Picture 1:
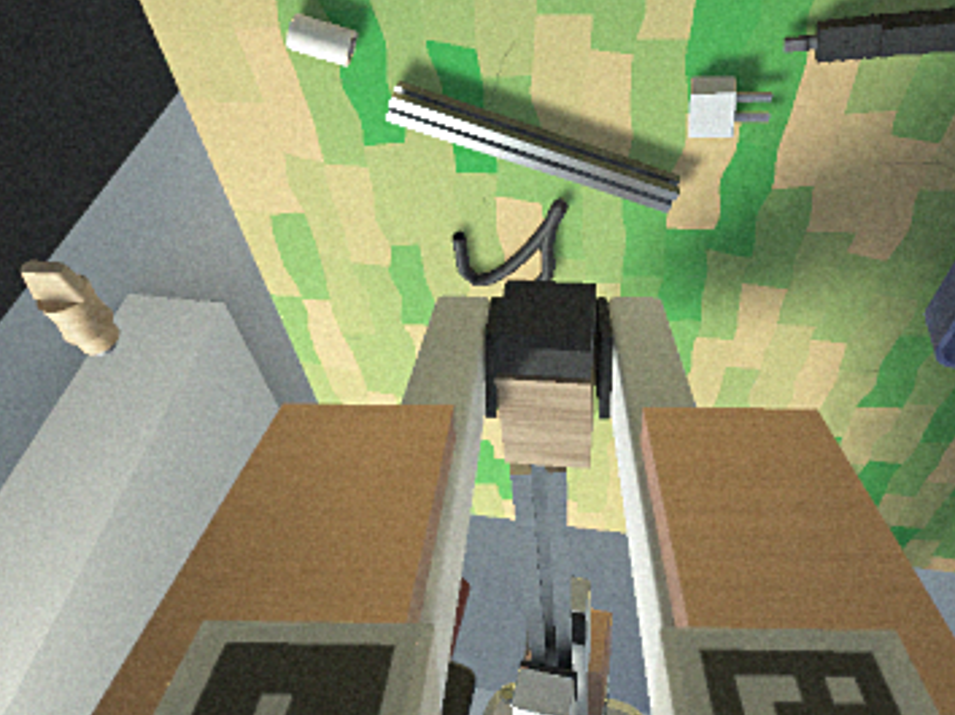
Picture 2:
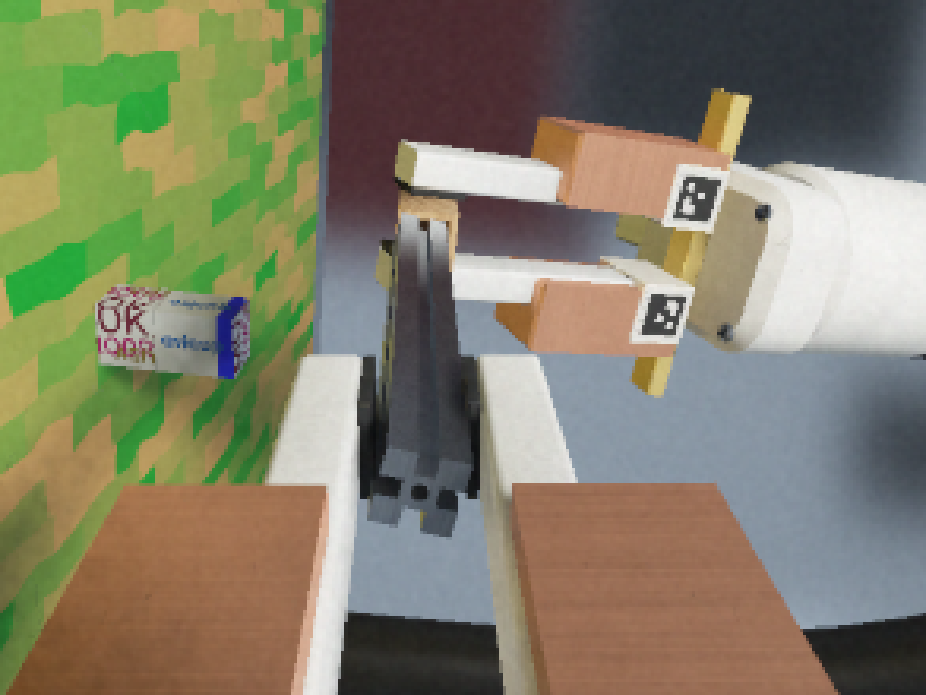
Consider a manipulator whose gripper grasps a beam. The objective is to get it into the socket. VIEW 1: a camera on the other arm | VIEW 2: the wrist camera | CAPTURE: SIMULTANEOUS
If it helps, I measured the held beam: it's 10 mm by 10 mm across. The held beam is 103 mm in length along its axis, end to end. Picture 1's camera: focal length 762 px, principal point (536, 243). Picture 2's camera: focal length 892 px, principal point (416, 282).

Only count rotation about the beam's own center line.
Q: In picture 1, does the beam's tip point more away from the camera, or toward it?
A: toward

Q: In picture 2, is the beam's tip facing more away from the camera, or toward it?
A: away

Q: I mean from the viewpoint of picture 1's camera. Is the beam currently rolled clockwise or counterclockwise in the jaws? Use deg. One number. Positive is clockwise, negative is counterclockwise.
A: -15

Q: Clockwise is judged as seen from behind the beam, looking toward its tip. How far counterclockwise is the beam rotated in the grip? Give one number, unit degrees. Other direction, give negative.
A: -15
